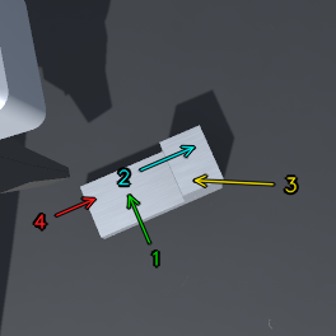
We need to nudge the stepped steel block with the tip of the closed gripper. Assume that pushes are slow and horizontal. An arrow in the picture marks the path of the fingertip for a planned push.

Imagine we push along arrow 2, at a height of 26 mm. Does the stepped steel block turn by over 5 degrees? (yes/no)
yes
